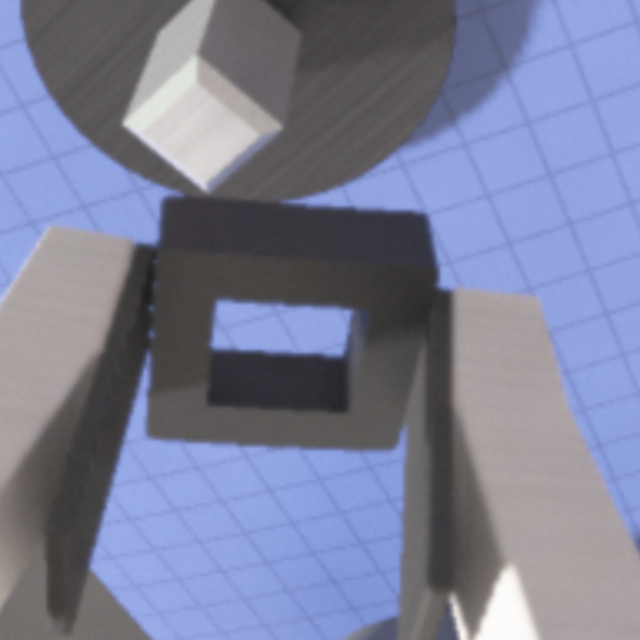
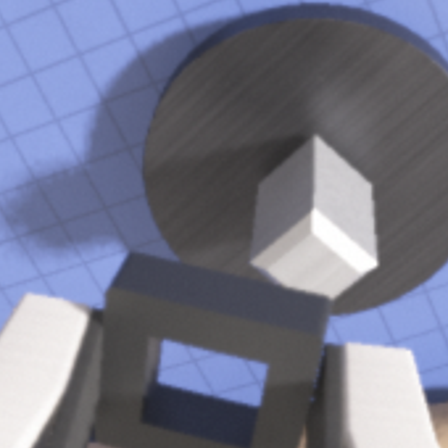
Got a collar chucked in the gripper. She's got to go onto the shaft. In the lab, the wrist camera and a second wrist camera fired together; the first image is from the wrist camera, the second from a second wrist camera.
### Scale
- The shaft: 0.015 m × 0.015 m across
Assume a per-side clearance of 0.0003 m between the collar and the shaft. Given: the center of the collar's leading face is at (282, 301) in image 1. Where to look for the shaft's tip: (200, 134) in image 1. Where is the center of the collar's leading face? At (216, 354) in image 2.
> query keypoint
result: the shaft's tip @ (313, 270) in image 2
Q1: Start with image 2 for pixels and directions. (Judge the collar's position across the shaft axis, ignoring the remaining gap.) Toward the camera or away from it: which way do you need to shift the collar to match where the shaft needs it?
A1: Away
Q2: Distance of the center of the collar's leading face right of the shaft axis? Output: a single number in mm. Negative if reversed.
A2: -13.5
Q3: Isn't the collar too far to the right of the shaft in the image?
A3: No
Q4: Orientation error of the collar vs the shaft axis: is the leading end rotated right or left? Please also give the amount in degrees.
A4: 7° right
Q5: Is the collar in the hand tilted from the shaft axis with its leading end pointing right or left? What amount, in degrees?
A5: 7° right
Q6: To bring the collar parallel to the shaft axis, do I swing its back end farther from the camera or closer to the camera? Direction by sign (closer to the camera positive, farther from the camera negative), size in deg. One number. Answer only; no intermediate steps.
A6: -2
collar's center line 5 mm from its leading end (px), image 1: (284, 332)
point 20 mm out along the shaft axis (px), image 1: (173, 226)
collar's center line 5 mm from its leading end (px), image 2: (208, 375)
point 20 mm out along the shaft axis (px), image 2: (311, 347)
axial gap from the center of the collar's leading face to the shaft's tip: 27.4 mm
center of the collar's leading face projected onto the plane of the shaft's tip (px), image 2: (232, 246)
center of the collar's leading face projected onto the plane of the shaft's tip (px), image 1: (303, 166)
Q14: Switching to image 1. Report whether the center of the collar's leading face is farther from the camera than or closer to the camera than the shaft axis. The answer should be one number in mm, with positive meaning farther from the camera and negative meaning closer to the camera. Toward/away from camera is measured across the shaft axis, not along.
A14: 1.4
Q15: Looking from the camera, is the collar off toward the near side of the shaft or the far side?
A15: Far side
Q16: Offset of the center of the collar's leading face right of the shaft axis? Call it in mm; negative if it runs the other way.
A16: 13.9
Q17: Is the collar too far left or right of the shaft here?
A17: right
